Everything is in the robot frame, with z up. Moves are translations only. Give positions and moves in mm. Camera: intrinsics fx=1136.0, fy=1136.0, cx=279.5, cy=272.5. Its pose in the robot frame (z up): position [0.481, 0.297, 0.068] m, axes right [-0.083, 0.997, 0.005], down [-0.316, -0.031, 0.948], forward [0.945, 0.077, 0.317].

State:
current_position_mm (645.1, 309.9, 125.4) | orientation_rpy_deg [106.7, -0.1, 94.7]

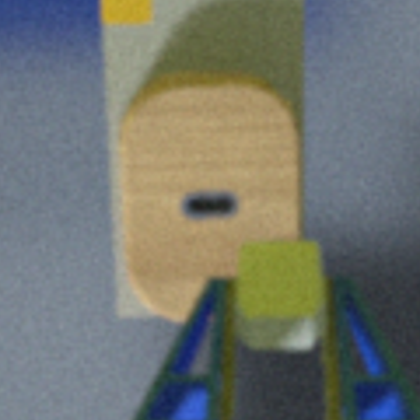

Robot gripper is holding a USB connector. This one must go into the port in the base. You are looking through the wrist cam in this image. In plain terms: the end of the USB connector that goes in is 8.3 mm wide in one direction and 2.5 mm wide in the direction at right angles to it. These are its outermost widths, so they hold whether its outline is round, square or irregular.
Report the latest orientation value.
[106.7, -0.1, 94.7]
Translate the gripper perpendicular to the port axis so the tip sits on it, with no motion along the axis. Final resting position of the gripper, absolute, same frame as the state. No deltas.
(644.6, 300.7, 125.5)
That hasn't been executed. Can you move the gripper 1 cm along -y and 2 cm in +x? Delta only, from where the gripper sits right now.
(20.0, -10.0, 0.0)
